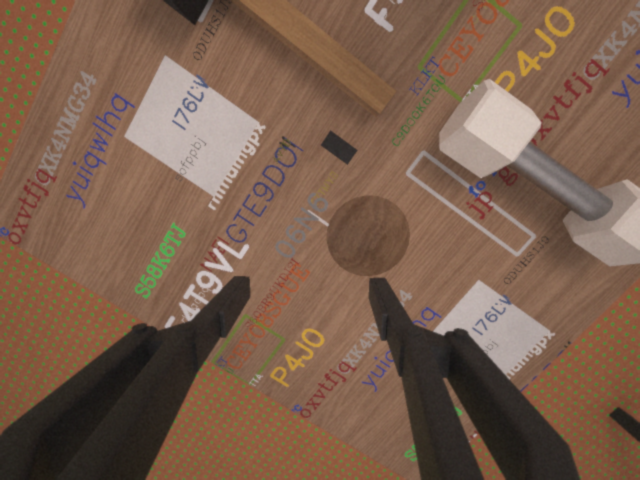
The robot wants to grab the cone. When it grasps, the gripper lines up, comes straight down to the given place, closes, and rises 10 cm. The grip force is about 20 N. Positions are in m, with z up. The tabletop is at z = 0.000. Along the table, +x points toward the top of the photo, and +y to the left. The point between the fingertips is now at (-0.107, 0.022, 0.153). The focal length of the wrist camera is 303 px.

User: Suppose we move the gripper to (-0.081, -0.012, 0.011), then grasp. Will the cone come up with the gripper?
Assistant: No

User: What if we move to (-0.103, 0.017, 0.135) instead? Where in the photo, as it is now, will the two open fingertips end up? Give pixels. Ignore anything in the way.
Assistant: (265, 267) and (372, 269)

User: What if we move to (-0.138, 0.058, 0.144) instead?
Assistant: (195, 328) and (301, 330)

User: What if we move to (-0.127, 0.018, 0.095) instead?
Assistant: (277, 281) and (362, 282)

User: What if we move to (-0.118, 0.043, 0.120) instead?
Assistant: (231, 280) and (327, 281)
